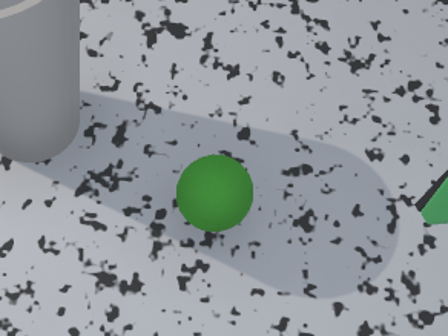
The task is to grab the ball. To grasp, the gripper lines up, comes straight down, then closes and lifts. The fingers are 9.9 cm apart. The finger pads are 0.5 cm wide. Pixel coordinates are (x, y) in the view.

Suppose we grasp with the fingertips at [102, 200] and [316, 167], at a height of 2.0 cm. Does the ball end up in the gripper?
Yes
